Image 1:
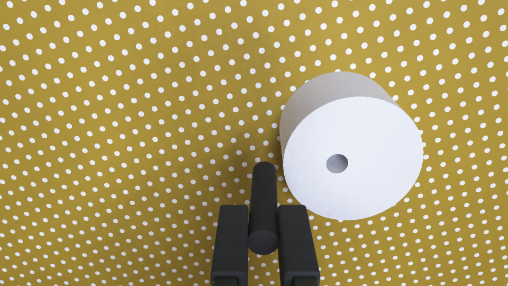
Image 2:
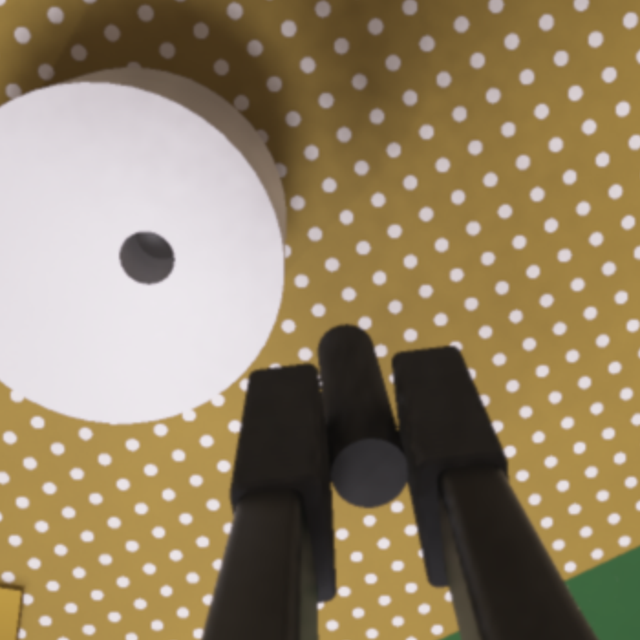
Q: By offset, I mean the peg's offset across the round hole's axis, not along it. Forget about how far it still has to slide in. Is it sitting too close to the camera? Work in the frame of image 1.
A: Yes
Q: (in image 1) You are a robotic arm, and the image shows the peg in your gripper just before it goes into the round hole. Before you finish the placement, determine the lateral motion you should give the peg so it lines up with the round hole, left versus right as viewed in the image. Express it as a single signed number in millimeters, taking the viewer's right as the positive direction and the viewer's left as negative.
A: +34.4 mm
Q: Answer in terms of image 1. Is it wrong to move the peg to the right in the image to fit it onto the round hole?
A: No
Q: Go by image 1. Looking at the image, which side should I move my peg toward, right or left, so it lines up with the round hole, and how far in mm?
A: Right, 34.4 mm
